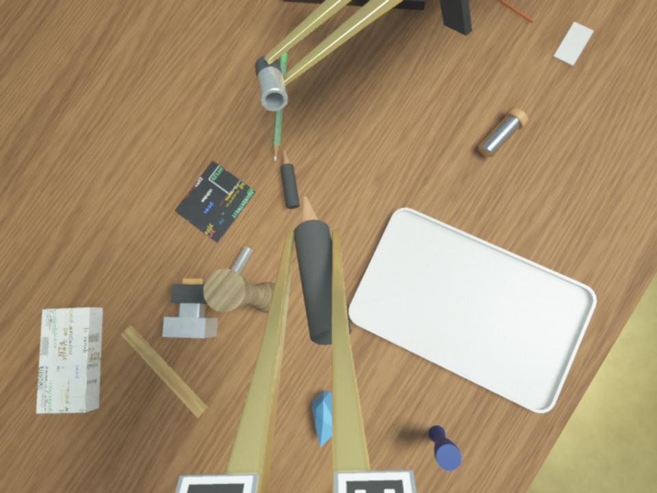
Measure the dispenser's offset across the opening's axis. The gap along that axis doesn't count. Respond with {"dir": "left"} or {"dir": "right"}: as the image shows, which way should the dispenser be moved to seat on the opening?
{"dir": "left"}

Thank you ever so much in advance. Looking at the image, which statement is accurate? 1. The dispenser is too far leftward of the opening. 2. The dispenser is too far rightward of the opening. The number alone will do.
2

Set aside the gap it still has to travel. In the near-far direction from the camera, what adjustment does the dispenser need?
Move it nearer the camera.

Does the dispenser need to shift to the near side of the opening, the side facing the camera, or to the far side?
near
